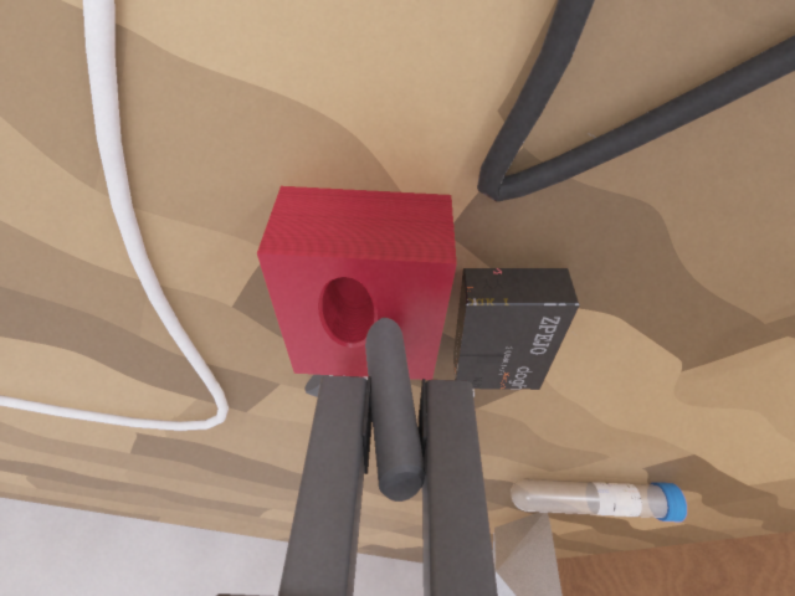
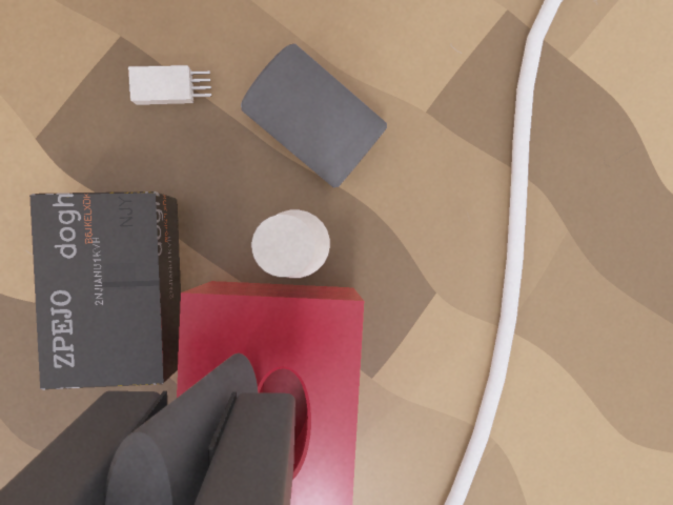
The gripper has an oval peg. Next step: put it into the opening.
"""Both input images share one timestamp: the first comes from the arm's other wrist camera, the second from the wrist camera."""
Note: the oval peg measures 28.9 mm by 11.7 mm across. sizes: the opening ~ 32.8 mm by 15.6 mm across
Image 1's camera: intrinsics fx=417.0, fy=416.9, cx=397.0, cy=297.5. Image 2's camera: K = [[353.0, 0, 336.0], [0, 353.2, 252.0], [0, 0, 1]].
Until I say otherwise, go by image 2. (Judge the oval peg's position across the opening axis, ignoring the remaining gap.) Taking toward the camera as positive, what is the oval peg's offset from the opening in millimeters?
4.8 mm
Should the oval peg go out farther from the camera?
Yes
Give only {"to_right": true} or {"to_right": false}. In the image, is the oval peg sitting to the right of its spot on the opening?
{"to_right": false}
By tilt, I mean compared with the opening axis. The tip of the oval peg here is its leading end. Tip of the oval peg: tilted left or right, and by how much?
Right by 9°
